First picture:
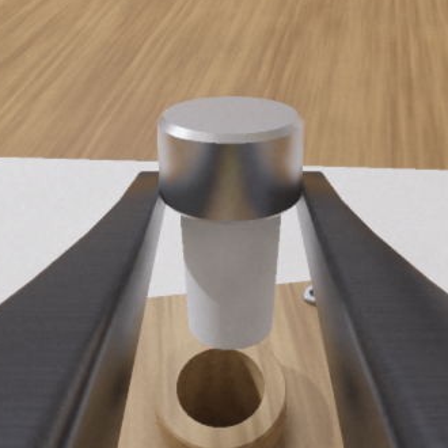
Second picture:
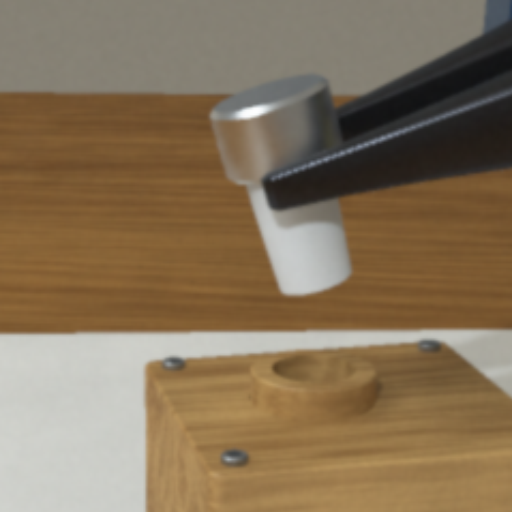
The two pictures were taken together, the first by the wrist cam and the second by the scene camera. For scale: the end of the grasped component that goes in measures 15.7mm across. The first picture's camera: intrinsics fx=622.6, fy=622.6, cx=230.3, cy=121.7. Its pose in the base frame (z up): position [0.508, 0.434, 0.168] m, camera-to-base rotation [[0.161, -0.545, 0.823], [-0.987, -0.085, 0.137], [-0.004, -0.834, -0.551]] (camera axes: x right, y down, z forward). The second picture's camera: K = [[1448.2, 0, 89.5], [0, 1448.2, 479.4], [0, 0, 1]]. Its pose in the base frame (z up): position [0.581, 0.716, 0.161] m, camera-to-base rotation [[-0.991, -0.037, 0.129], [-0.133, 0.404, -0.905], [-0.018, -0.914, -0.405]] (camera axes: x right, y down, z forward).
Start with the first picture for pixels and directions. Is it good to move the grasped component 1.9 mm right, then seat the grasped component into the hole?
No. That move goes the wrong way. Swing the grasped component's tail end 17° to the near side, pivoting on its lower end. Move the grasped component 1.9 mm left. Then guide it straight in.
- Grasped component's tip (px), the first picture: [230, 323]
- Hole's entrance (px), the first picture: [220, 385]
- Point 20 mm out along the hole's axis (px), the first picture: [218, 312]
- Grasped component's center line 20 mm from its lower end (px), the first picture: [230, 213]
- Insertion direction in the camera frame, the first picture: [0.00, 0.83, 0.55]
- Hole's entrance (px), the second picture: [313, 368]
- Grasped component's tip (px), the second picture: [315, 279]
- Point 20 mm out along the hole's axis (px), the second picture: [318, 268]
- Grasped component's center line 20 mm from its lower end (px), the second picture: [289, 180]
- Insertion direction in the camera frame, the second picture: [0.02, 0.91, 0.41]
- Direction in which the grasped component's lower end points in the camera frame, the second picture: [0.30, 0.87, 0.39]
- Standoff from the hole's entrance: 17.2 mm
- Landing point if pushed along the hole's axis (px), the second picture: [311, 365]
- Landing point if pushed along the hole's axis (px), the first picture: [231, 385]

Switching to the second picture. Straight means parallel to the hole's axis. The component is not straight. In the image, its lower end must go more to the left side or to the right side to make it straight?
left

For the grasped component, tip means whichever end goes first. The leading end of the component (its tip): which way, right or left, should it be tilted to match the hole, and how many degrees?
Left, 16°
